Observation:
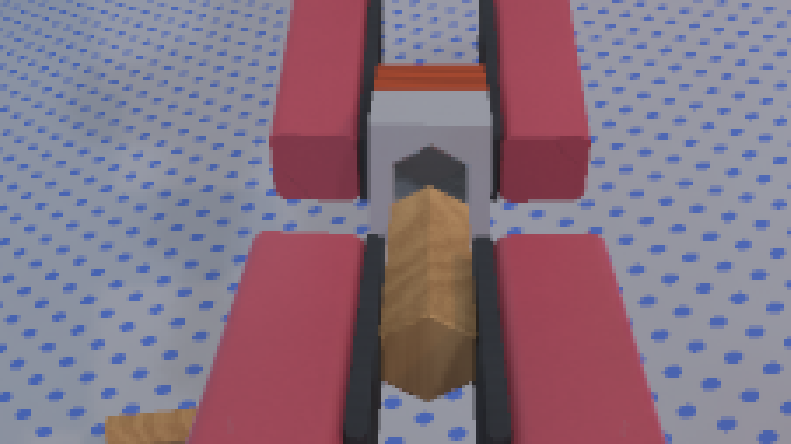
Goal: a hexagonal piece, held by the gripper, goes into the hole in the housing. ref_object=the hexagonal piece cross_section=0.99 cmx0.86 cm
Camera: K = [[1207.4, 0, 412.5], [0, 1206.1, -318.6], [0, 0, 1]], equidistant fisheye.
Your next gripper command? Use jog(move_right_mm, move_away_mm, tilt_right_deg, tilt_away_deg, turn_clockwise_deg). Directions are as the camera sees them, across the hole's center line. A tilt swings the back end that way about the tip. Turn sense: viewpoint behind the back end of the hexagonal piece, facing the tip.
jog(0.0, 0.0, 0, 0, 0)
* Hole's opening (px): (429, 186)
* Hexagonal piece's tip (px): (429, 224)
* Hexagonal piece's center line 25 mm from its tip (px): (428, 337)
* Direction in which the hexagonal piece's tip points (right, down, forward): [0.02, 0.00, 1.00]
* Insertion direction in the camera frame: [0.02, 0.00, 1.00]
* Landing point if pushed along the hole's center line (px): (429, 186)
